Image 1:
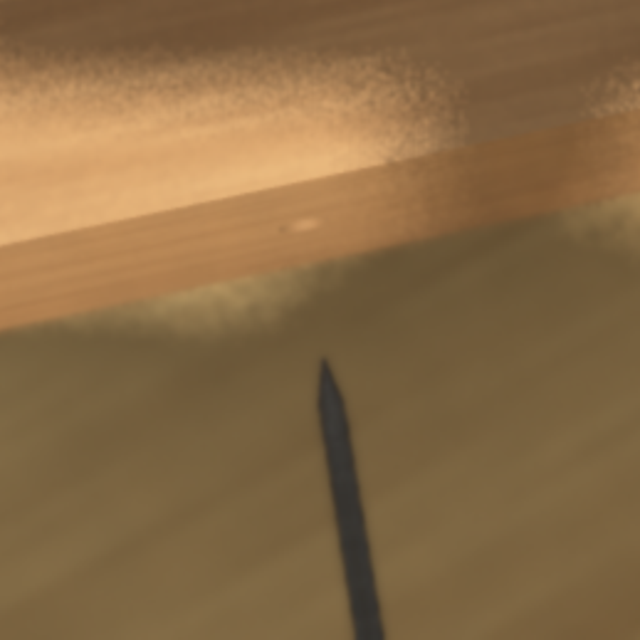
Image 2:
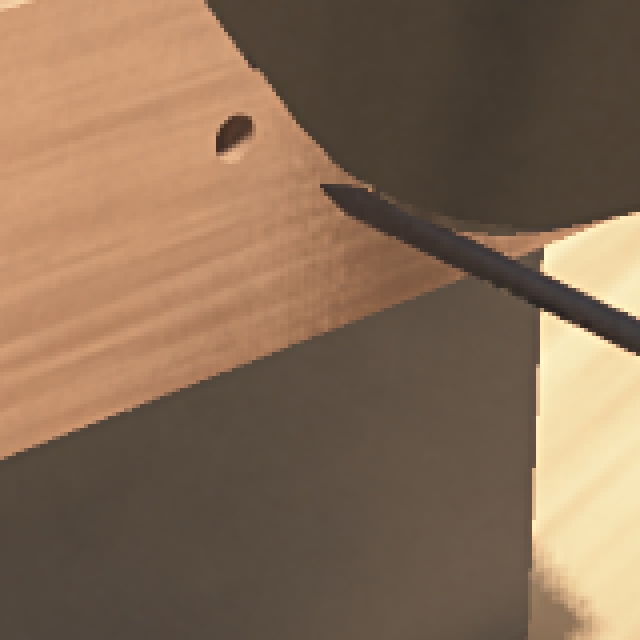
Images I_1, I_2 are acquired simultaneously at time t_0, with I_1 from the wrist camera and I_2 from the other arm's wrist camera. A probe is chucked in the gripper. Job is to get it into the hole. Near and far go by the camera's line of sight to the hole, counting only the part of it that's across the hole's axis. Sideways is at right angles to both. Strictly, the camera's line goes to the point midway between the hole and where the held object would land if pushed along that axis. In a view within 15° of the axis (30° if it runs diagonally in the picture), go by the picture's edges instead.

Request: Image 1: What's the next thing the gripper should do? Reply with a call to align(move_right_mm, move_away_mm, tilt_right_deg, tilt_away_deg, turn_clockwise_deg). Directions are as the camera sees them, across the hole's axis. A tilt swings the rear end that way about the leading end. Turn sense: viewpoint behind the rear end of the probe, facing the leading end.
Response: align(0.4, -0.3, 2, 0, 0)

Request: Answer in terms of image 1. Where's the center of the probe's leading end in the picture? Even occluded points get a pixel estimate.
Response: [323, 357]

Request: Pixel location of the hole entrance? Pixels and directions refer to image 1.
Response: [303, 225]

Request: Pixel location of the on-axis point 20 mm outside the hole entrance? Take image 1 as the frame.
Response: [361, 515]

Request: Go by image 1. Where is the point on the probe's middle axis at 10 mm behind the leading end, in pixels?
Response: [347, 507]

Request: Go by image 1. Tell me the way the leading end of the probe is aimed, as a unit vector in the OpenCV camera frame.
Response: [-0.17, -0.92, 0.35]

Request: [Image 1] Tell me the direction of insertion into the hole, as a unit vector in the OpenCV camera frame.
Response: [-0.20, -0.92, 0.35]

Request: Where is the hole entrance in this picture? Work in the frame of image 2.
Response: [234, 138]

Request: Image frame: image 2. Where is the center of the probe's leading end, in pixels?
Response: [321, 185]

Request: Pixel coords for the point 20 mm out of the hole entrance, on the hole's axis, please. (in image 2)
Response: [436, 228]

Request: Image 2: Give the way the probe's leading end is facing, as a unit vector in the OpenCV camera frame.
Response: [-0.70, -0.24, 0.68]

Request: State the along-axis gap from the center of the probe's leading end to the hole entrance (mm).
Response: 9

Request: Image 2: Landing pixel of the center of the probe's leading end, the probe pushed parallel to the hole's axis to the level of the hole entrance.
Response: [229, 144]

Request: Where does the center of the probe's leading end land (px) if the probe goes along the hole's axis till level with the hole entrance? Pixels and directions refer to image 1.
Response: [297, 227]

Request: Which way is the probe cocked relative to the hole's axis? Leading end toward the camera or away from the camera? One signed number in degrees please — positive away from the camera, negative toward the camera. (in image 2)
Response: 1.6
